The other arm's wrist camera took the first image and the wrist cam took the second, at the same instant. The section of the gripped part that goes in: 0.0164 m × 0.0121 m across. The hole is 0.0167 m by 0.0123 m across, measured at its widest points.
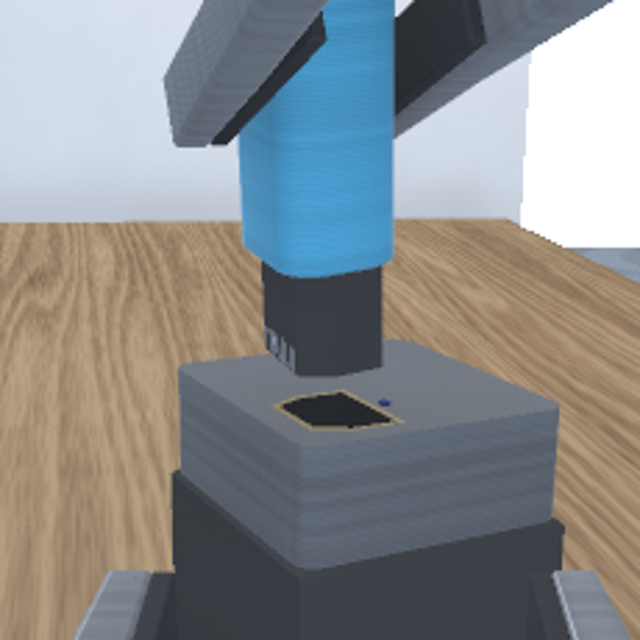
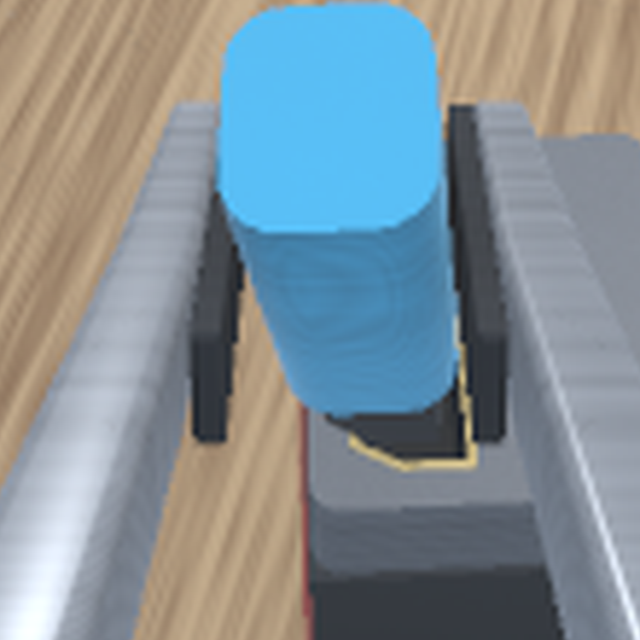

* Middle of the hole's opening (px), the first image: (332,411)
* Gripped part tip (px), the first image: (319,355)
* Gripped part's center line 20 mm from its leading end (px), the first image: (316,220)
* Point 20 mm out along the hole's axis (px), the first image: (334,278)
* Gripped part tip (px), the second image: (381,368)
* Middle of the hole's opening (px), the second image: (408,391)
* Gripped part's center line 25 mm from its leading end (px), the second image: (362,276)
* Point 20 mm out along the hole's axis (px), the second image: (414,303)
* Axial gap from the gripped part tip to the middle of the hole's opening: 9.4 mm
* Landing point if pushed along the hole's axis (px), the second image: (380,407)
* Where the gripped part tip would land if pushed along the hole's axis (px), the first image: (318,417)

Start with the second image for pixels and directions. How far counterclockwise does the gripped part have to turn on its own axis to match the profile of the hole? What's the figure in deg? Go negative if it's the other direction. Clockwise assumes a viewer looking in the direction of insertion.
2.7

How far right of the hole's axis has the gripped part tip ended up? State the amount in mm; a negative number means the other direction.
-3.1

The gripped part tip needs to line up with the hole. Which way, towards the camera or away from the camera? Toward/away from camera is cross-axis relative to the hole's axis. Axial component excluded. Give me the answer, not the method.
Away

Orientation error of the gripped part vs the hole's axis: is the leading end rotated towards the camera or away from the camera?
Away

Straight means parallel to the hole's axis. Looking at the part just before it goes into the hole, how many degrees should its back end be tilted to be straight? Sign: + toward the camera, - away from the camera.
-7.5°

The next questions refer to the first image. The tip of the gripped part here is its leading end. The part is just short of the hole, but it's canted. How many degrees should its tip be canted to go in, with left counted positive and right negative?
+1.8°

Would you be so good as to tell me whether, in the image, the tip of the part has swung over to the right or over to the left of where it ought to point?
It has swung 1.8° over to the right.

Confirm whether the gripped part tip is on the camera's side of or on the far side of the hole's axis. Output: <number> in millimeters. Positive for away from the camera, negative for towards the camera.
-3.2

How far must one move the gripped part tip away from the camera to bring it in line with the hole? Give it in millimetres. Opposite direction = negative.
3.2
